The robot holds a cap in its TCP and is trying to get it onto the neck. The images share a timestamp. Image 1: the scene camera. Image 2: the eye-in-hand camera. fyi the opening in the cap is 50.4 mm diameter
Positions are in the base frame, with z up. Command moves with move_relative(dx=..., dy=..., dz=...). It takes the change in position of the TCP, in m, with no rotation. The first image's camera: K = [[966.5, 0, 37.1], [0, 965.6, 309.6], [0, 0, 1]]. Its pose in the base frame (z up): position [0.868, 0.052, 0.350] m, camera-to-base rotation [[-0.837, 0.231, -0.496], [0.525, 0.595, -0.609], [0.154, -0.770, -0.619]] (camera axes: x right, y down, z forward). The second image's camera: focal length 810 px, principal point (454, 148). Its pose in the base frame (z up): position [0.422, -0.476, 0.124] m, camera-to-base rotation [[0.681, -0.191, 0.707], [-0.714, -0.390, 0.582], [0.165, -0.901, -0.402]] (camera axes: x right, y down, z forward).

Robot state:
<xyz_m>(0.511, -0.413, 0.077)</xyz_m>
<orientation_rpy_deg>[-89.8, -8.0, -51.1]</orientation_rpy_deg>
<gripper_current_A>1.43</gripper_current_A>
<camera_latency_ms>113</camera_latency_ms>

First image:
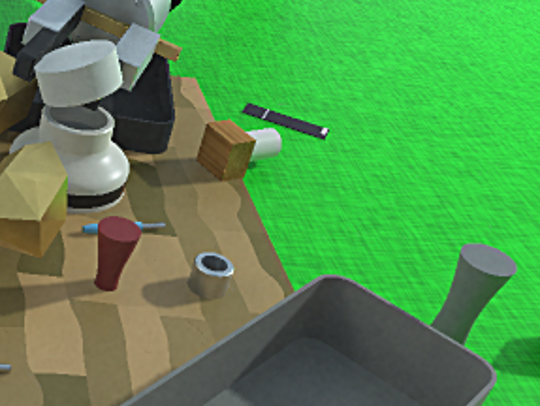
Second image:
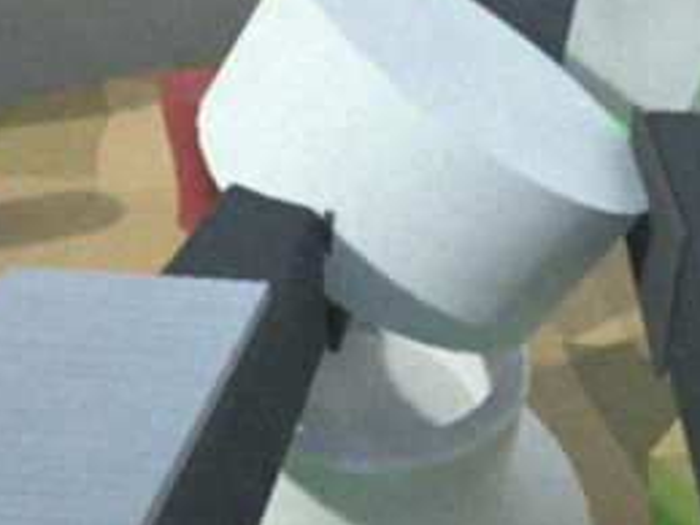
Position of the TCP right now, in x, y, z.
(0.511, -0.413, 0.077)
